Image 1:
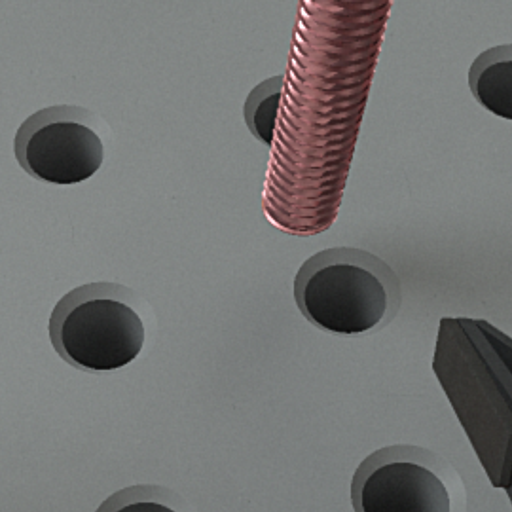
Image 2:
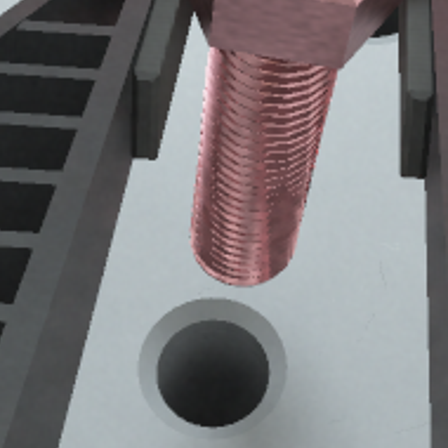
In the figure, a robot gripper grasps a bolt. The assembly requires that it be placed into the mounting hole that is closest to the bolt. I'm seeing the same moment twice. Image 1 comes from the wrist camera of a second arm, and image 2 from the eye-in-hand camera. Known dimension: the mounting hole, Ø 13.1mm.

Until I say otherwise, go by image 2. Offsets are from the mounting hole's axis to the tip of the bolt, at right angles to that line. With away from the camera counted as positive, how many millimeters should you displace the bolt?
-10 mm
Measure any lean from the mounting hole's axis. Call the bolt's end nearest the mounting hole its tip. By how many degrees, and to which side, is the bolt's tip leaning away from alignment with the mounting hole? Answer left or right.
4 degrees, left
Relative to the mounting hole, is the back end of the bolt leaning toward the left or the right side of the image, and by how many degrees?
Toward the right side, 4 degrees
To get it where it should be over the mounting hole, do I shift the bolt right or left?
left
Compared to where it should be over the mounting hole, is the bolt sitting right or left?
right
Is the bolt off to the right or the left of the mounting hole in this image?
The right
